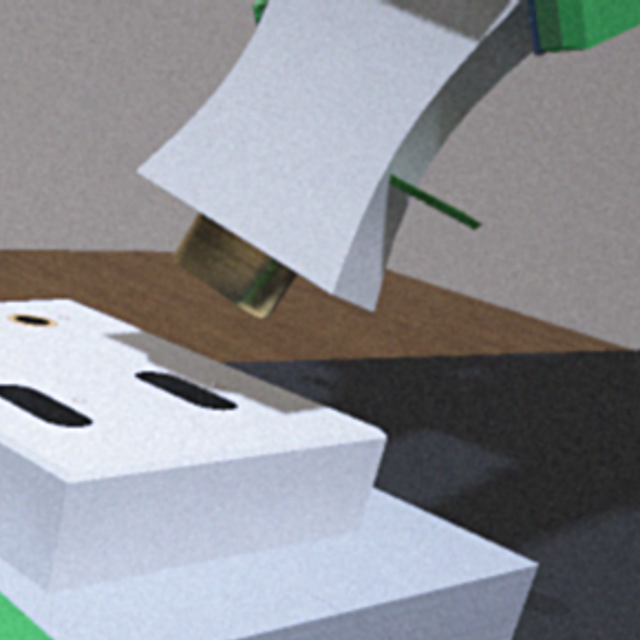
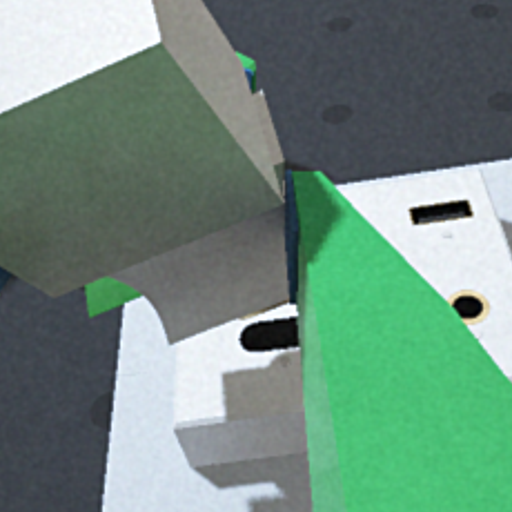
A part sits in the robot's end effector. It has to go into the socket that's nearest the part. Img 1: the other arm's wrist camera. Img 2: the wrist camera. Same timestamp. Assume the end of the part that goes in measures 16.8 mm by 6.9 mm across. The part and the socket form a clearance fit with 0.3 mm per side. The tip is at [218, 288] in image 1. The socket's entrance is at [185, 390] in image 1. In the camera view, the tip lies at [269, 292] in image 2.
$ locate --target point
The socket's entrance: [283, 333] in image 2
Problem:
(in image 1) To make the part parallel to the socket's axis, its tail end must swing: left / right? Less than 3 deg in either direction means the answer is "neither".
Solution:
left

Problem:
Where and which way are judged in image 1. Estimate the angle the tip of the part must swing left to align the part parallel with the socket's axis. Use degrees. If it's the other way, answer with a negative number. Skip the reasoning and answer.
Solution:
-20

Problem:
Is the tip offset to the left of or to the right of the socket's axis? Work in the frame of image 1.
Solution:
right

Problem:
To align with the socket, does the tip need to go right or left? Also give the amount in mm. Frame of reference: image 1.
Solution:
left, 1.4 mm

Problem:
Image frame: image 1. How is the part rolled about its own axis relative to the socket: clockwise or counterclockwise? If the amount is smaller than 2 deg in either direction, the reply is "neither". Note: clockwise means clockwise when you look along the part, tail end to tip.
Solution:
counterclockwise

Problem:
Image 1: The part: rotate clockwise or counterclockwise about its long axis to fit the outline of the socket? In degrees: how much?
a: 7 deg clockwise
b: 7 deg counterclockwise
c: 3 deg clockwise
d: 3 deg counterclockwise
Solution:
a

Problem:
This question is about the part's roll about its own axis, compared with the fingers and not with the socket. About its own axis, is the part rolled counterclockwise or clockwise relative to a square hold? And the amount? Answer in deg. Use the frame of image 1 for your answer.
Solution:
counterclockwise, 15 deg
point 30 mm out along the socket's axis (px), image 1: [232, 167]
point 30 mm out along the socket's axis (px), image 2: [256, 225]
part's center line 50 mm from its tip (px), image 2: [139, 164]
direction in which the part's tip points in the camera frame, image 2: [0.31, 0.47, 0.83]
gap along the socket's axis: 14.3 mm
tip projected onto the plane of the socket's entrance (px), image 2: [281, 340]
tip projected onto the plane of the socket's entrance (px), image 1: [195, 390]
